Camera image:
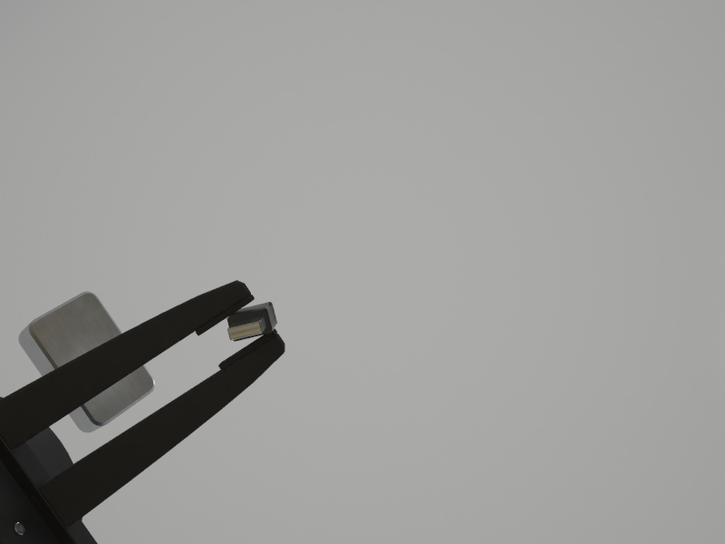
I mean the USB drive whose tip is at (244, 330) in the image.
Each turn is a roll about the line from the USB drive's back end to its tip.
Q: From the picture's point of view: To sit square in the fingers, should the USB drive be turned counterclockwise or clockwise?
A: Counterclockwise
